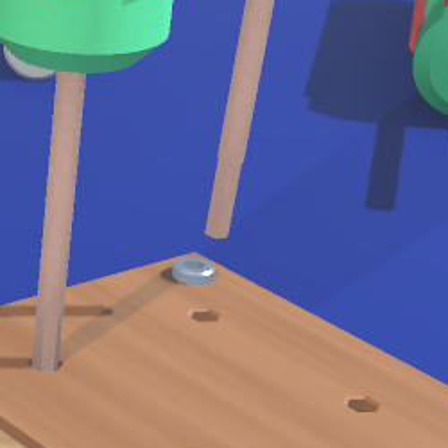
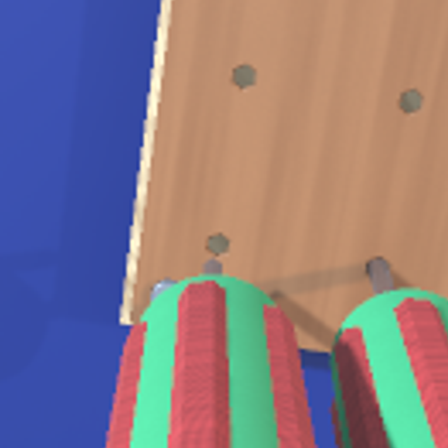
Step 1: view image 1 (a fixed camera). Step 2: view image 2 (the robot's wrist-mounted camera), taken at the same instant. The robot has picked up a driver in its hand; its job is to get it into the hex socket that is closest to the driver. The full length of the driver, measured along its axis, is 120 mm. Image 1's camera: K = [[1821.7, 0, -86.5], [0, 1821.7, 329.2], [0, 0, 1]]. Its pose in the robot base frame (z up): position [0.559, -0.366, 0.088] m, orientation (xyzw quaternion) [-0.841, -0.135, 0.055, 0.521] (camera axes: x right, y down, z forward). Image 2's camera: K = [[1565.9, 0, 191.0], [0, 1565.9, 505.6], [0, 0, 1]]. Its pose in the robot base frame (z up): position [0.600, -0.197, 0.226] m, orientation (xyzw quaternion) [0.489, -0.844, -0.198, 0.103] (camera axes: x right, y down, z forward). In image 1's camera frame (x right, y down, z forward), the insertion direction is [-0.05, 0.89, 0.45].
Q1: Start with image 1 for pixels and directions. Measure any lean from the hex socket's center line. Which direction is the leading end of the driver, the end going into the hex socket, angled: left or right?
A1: left

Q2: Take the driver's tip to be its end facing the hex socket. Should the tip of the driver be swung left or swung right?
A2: It should be swung right.

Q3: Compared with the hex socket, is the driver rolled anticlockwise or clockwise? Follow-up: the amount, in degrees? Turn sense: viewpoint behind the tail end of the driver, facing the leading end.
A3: Can't tell exactly from this view: somewhere between 20° clockwise and 13° anticlockwise. A closer look or another angle would help.

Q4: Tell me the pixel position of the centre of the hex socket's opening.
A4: (203, 314)

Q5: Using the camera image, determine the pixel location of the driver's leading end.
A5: (216, 234)

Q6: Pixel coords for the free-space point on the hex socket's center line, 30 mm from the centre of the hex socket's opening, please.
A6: (234, 82)

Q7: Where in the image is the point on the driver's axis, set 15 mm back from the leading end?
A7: (237, 119)

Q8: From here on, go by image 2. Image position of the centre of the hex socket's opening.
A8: (218, 246)

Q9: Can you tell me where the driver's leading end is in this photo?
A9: (212, 268)

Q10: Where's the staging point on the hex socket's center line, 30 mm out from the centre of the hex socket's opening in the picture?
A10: (217, 308)

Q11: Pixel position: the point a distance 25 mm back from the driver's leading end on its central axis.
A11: (213, 312)

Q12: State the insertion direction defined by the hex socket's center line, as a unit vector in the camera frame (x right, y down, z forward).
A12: [0.02, -0.43, 0.90]

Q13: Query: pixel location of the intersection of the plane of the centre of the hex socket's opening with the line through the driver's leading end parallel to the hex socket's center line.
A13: (213, 247)

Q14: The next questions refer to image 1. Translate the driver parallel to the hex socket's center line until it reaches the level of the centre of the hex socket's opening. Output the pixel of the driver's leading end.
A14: (206, 312)
